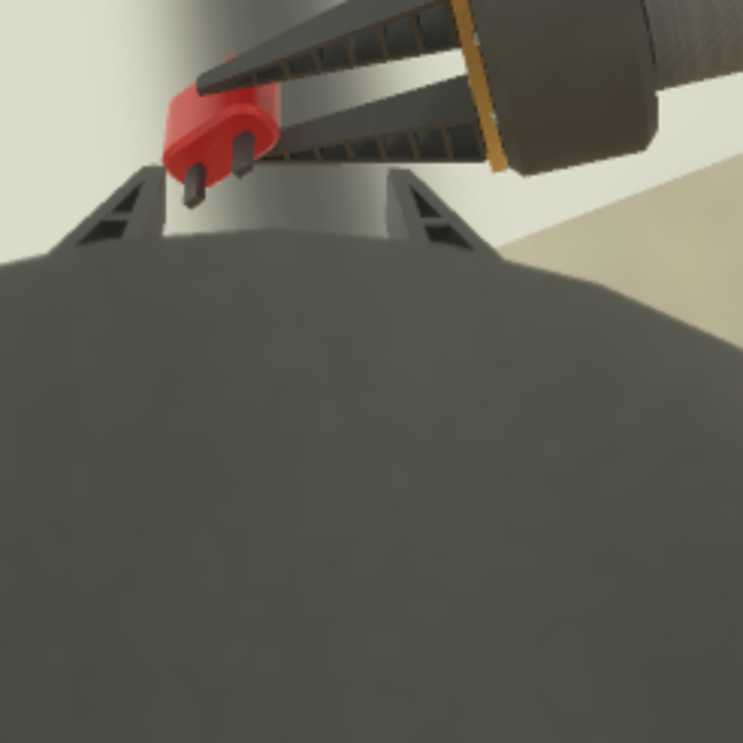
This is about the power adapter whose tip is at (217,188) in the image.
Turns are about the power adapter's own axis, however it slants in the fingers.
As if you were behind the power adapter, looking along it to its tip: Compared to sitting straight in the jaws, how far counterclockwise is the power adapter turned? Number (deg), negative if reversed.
-24
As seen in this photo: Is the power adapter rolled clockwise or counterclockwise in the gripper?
counterclockwise
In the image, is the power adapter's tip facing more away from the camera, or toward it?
toward
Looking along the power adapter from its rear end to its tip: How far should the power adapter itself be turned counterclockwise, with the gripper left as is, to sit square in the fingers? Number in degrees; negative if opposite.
24
